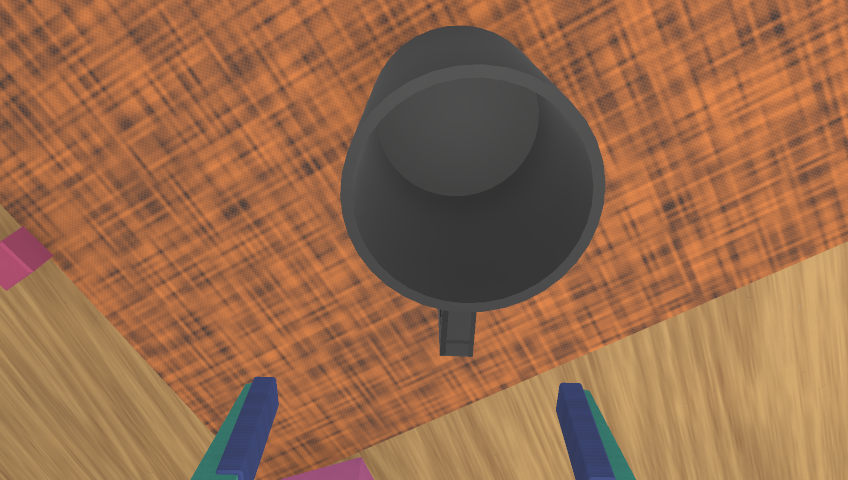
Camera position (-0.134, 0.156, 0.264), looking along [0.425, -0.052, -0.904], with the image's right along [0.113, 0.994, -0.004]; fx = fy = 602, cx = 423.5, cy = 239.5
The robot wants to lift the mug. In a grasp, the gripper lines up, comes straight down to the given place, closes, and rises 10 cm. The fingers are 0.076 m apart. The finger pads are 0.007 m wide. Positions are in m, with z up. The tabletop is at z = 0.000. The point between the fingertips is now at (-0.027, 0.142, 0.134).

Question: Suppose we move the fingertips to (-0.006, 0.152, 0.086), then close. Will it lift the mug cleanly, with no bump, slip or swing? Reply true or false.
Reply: false
